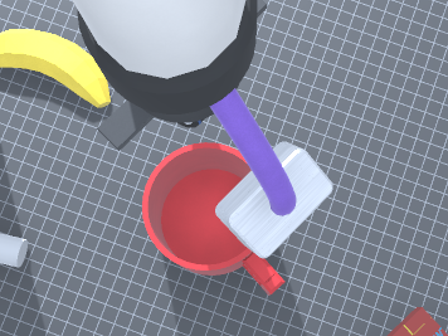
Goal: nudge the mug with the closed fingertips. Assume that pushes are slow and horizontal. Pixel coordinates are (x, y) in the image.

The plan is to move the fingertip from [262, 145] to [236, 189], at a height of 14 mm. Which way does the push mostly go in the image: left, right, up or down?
down

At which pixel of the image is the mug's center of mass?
[215, 220]

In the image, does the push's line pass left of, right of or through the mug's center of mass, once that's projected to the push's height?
Through it

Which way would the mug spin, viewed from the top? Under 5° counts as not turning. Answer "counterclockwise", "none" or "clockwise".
none
